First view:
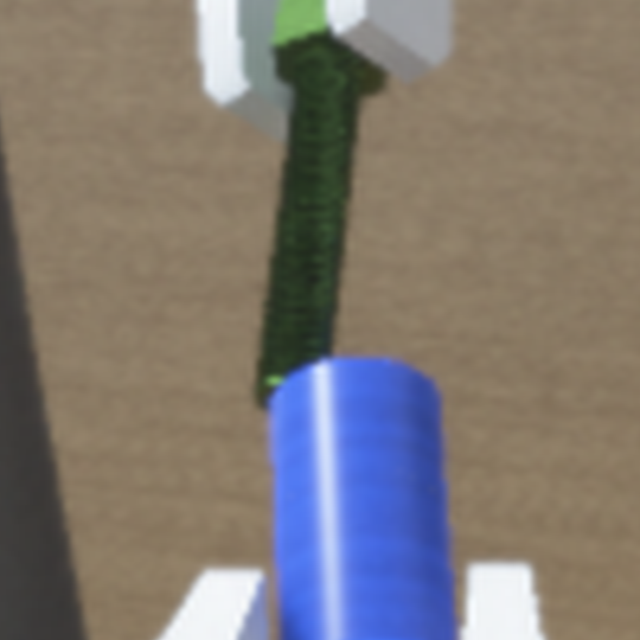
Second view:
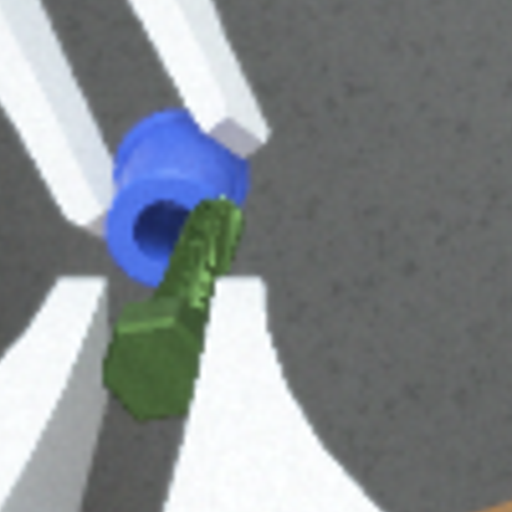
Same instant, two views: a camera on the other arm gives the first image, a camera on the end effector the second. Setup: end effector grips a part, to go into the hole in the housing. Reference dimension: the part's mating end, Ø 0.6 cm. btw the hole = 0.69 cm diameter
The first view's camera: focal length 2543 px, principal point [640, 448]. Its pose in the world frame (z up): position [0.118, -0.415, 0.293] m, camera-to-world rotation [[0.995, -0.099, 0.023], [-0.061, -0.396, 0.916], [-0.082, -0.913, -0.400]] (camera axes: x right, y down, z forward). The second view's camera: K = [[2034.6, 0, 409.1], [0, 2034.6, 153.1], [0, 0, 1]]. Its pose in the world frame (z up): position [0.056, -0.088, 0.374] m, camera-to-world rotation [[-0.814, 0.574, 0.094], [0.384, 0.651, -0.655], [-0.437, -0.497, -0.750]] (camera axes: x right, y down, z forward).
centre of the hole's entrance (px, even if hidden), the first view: [356, 398]
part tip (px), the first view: [290, 401]
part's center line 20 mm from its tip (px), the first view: [315, 192]
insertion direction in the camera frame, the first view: [0.10, 0.87, -0.49]
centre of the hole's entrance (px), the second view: [166, 231]
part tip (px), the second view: [217, 221]
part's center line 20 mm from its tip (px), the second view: [188, 292]
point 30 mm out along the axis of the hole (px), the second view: [142, 316]
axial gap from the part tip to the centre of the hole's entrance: 1.6 mm
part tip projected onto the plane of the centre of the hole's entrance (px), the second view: [218, 217]
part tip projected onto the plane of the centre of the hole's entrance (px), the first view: [290, 418]

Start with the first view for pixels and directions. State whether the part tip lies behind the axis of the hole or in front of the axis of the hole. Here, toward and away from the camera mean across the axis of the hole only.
behind

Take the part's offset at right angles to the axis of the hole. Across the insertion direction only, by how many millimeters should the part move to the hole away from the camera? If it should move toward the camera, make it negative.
-2.6 mm

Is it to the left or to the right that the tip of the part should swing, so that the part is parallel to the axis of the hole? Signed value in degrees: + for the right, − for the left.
8

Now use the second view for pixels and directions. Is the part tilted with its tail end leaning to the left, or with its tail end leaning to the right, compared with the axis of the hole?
left

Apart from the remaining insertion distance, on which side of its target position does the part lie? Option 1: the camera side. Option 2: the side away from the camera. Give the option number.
1
